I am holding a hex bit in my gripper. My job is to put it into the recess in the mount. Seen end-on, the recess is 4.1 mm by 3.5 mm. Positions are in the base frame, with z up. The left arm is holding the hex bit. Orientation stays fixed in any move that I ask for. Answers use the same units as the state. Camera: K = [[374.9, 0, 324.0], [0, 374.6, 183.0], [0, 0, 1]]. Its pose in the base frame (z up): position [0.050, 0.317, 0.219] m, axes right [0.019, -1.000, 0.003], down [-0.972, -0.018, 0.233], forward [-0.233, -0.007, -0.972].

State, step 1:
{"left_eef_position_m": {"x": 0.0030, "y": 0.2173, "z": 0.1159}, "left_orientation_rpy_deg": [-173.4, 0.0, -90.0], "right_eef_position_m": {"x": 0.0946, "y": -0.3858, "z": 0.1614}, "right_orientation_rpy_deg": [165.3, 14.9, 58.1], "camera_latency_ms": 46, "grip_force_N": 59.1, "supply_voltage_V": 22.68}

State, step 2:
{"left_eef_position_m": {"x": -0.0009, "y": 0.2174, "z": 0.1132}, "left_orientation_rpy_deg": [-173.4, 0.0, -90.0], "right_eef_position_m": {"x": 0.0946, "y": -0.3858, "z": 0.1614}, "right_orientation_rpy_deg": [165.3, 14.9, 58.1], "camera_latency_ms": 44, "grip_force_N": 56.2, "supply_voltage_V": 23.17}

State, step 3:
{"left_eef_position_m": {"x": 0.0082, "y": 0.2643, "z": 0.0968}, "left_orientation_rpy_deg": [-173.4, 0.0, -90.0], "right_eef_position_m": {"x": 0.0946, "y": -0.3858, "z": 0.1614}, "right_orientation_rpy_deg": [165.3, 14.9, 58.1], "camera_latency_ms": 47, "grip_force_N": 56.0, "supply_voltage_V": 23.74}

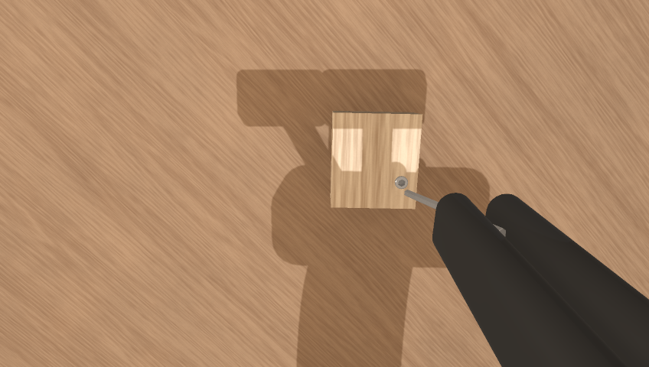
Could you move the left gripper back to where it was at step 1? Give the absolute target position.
{"x": 0.0030, "y": 0.2173, "z": 0.1159}

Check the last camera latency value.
47 ms

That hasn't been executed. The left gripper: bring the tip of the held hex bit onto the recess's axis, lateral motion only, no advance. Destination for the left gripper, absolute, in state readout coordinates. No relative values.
{"x": 0.0089, "y": 0.2633, "z": 0.0968}
